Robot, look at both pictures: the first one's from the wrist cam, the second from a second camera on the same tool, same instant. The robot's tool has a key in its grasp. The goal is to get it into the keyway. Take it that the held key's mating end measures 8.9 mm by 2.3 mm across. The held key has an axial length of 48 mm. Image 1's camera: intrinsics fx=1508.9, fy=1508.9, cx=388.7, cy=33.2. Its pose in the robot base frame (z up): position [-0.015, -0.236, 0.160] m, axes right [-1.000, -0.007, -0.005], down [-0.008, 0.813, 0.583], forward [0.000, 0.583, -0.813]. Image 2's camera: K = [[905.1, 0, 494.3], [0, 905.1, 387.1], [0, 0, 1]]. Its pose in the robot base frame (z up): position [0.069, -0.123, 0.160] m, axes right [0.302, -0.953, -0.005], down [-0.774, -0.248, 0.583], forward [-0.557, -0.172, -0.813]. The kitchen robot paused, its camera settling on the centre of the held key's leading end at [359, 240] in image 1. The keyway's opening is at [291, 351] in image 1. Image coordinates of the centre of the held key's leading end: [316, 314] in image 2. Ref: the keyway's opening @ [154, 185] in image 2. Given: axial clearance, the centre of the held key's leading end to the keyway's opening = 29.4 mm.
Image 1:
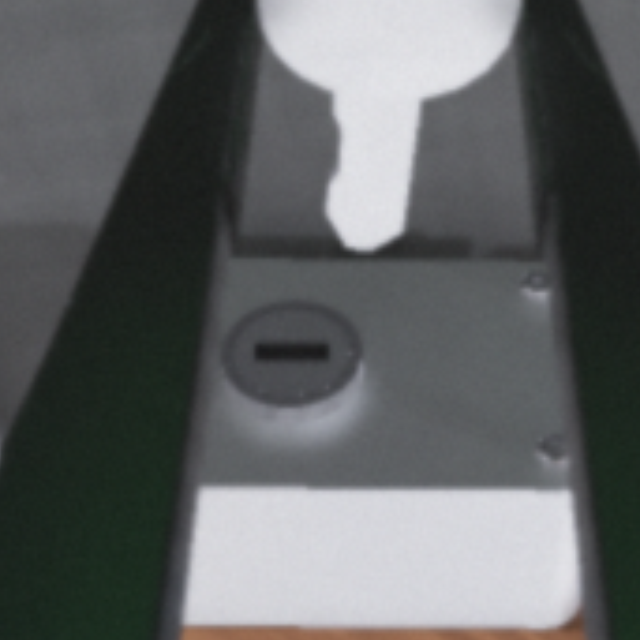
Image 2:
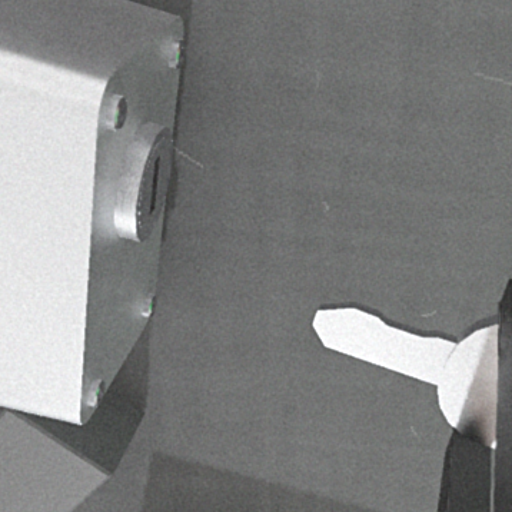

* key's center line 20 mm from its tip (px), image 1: [375, 104]
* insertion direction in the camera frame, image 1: [-0.01, 0.81, 0.58]
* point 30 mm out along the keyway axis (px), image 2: [341, 237]
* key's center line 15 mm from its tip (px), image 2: [404, 345]
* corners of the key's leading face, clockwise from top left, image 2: [320, 304], [315, 317], [313, 324], [317, 311]
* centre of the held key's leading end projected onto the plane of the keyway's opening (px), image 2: [128, 264]
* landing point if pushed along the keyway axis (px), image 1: [360, 414]
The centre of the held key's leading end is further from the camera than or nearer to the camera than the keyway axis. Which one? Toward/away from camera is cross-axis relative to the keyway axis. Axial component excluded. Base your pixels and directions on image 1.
nearer
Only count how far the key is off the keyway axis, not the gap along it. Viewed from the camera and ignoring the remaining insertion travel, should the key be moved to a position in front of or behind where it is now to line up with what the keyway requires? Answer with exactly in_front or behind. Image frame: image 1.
behind
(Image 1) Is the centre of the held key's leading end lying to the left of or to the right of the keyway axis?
right
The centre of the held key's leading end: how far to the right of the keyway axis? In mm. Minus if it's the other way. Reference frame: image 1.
8.5
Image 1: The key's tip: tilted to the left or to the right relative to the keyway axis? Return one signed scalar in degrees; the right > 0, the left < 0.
-5
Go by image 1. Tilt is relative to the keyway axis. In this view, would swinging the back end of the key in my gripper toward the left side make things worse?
No
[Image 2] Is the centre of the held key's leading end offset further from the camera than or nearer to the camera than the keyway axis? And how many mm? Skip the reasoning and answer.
4.2 mm nearer
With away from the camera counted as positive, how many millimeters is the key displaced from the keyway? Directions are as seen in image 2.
-4.2 mm
